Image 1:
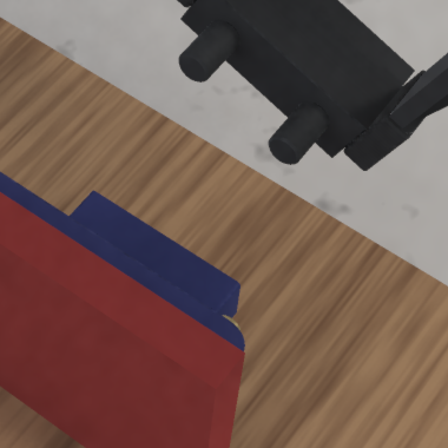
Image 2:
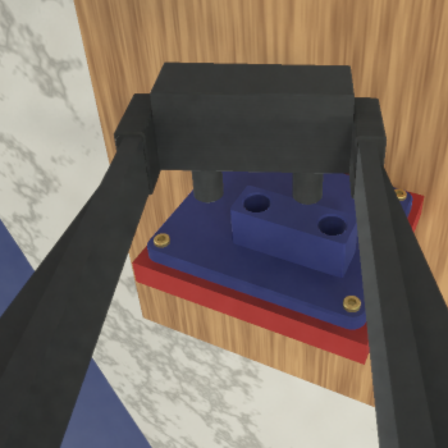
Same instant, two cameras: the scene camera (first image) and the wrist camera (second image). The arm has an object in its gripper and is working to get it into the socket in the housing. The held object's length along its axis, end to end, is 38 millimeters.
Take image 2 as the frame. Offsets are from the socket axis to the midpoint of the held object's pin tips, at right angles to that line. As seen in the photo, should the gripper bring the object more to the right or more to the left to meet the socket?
It should bring it more to the right.
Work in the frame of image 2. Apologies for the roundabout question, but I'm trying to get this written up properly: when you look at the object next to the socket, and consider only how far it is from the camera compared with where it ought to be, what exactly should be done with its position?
Move it farther from the camera
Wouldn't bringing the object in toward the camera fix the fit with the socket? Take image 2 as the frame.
No
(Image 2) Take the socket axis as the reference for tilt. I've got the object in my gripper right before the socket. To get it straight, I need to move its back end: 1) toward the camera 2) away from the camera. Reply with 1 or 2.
1
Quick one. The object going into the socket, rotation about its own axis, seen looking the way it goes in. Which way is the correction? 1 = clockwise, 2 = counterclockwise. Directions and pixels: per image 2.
1
